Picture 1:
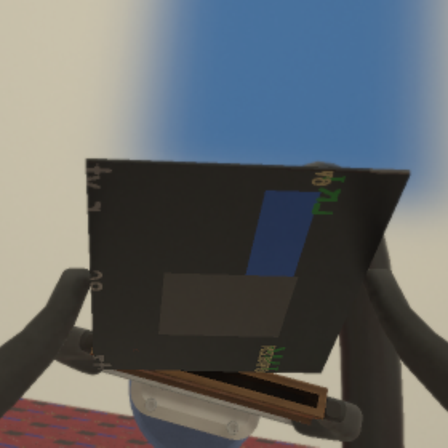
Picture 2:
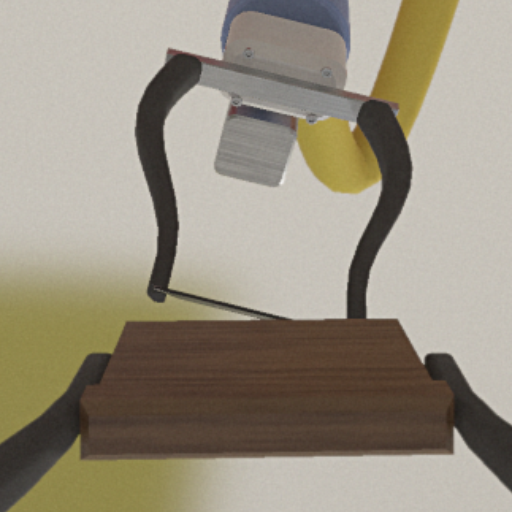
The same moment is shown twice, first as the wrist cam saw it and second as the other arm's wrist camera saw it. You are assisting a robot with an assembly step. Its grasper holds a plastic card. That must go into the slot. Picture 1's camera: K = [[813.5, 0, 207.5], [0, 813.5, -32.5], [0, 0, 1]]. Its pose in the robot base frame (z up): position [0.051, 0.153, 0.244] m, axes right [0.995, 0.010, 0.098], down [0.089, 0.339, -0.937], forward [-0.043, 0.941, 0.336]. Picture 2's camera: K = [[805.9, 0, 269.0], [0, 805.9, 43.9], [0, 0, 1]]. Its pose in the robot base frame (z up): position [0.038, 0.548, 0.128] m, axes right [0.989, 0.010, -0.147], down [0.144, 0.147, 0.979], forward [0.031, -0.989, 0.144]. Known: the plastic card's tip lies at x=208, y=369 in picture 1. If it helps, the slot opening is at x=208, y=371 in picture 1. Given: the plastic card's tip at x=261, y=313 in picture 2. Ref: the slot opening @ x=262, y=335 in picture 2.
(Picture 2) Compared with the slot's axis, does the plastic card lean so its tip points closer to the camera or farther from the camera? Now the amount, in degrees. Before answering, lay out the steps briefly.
Tip at x=261, y=313
50 mm back along its center line: x=257, y=315
If it were straight, that would be at x=257, y=258
The difference has a component of 54.3 px farther from the camera
At about 3.33 px/mm, that's 54.3 / 3.33 = 16.3 mm
Its back end leans asin(16.3 / 50) = 19° that way, so its tip points closer to the camera
Answer: 19 deg closer
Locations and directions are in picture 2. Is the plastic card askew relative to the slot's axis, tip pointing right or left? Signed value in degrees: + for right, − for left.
1
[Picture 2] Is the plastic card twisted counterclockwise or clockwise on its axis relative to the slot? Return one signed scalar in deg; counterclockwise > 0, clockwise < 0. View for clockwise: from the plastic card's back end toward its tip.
14
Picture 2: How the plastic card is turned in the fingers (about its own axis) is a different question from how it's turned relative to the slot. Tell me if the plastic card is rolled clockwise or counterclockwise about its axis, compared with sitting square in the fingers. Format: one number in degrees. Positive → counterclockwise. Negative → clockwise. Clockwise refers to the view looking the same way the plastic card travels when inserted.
1
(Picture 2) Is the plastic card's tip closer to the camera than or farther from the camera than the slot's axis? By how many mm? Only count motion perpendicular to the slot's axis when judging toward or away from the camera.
0.1 mm closer
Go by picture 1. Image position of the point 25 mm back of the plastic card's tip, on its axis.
x=217, y=324
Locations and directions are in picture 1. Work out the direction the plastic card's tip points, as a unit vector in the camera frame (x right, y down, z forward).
[-0.08, 0.73, 0.68]
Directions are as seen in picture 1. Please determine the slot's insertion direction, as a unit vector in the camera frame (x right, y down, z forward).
[0.00, 0.47, 0.88]
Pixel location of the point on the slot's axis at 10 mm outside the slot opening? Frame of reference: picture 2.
x=261, y=319
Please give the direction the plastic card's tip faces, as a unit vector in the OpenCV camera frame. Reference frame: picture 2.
[0.03, -0.33, -0.94]
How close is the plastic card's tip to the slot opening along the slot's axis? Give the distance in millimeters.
14.0 mm
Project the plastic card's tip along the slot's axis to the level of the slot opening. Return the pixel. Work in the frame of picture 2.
x=262, y=334
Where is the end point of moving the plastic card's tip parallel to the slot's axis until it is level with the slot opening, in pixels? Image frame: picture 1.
x=208, y=371
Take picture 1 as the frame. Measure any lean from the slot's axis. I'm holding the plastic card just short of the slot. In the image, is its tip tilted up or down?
Down
